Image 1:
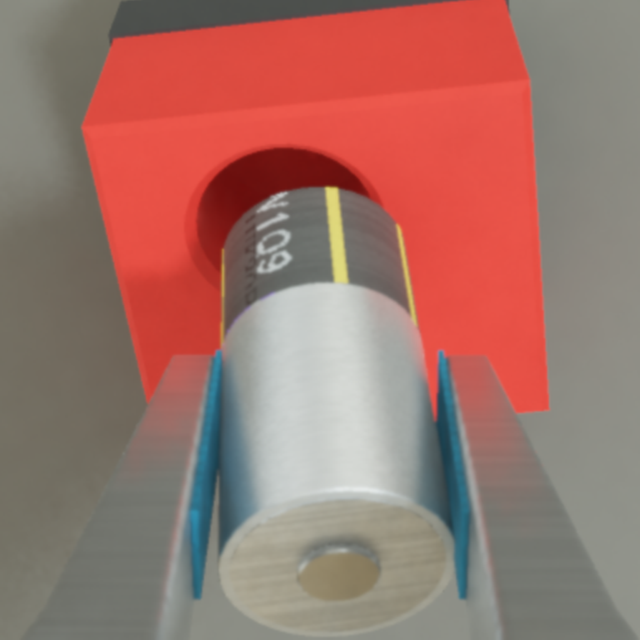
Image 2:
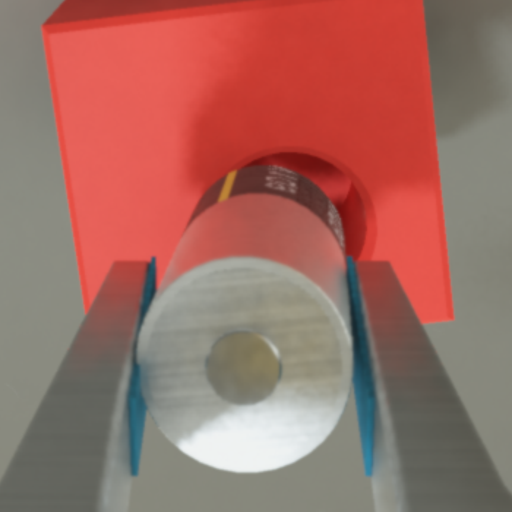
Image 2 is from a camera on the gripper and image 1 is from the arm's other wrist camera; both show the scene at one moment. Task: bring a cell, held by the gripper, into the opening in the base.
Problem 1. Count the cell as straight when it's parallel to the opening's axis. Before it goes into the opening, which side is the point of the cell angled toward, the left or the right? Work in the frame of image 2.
It's angled toward the right.

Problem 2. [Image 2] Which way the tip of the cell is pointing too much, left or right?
It points too much to the right.

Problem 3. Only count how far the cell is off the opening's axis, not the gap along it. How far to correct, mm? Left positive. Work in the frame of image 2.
-5.3 mm

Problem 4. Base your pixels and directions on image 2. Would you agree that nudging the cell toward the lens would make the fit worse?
Yes

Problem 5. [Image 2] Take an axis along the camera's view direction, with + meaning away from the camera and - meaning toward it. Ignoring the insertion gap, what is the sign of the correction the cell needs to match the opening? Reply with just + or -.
+

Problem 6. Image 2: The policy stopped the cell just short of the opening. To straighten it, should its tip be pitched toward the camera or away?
Its tip should be pitched toward the camera.

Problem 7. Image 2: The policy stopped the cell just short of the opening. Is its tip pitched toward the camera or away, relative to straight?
Its tip is pitched away from the camera.
